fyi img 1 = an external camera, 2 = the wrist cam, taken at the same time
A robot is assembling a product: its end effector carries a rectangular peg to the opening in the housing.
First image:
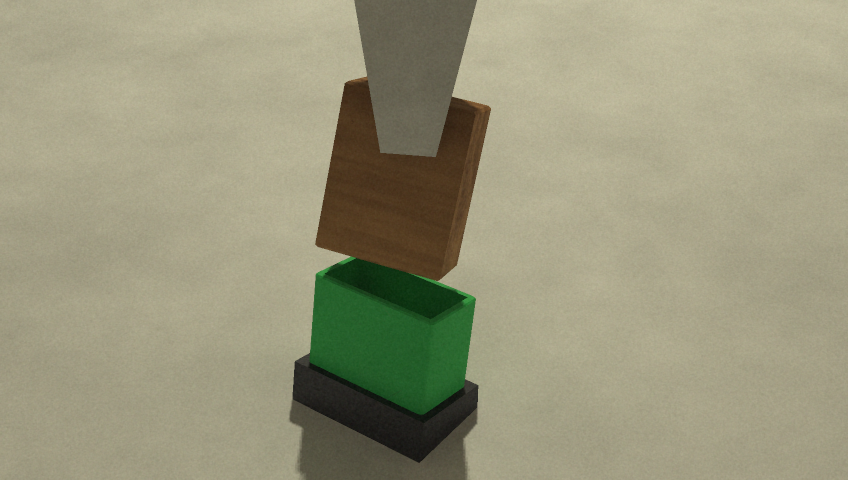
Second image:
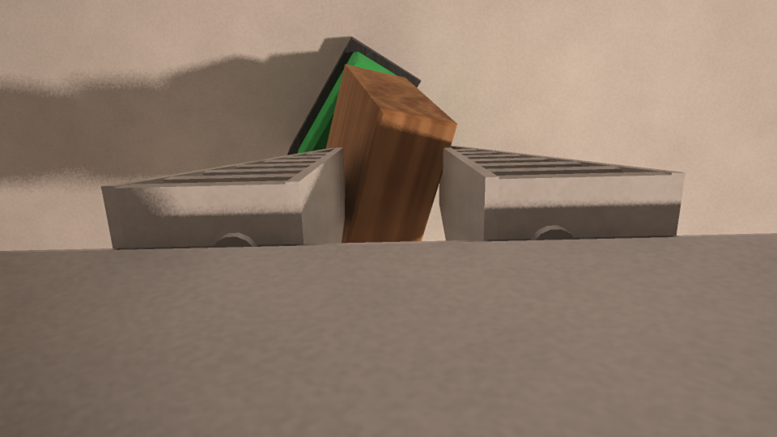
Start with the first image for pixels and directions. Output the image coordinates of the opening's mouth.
[395, 285]
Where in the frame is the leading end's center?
[386, 257]
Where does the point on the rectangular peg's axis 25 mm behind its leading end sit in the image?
[405, 164]
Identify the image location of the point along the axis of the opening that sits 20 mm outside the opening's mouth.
[402, 214]
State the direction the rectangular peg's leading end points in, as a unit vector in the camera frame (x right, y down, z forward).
[-0.20, 0.94, 0.27]
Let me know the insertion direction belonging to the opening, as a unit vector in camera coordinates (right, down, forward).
[-0.10, 0.90, 0.41]
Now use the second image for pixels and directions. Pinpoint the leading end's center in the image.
[360, 132]
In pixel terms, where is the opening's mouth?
[354, 137]
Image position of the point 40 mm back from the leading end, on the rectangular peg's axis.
[394, 189]
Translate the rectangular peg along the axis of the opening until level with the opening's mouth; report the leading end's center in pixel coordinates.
[359, 126]
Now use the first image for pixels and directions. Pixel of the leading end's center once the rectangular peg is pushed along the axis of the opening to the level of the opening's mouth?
[384, 281]
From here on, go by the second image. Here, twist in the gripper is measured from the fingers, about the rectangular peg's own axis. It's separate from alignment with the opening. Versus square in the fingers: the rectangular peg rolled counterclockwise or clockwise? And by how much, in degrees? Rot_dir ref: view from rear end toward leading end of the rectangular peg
clockwise, 16°
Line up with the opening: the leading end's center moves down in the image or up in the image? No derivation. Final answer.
down
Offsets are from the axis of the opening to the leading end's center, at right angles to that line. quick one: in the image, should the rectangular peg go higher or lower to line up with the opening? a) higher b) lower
b
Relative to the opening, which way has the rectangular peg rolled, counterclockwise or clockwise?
counterclockwise
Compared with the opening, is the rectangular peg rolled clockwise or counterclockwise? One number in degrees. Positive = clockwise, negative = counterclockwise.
-17
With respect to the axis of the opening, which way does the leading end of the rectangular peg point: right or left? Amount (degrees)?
left, 9°
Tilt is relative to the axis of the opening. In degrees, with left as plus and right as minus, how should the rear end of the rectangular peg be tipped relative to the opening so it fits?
+9°
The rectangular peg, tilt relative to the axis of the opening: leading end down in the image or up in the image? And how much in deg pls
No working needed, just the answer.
up, 5°
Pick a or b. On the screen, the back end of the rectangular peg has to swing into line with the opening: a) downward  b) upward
b
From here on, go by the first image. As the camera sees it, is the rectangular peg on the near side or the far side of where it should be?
the far side
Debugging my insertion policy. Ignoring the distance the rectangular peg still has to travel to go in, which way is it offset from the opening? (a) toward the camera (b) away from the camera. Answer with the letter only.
b
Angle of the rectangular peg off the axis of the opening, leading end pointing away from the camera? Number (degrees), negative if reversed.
-9
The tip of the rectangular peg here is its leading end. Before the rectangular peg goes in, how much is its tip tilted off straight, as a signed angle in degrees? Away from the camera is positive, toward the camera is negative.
-9°
